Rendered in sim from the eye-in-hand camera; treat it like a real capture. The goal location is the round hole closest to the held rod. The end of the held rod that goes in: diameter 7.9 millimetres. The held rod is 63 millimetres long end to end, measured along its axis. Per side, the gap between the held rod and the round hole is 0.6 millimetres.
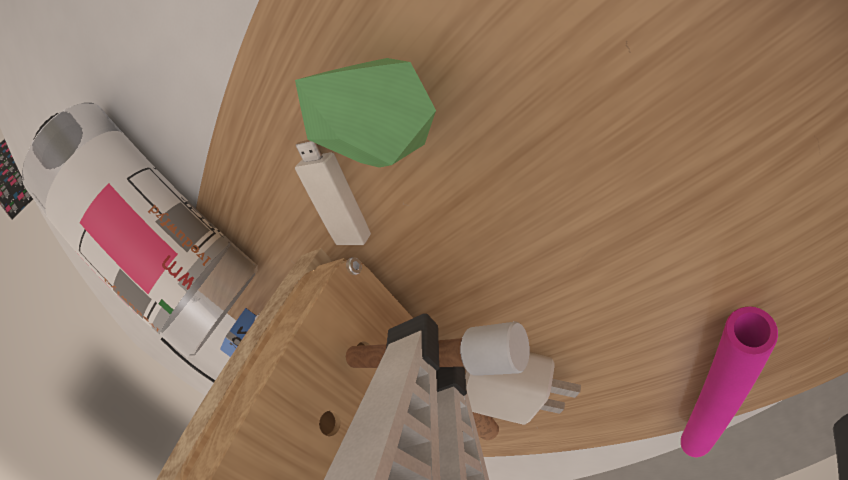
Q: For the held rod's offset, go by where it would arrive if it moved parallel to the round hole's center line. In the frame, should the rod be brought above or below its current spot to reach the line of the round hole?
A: Above
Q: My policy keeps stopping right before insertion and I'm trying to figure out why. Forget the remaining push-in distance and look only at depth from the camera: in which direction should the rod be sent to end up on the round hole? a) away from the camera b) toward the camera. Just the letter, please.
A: a
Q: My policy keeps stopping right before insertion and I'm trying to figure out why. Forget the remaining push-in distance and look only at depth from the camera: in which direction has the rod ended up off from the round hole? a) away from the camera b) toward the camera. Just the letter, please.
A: b
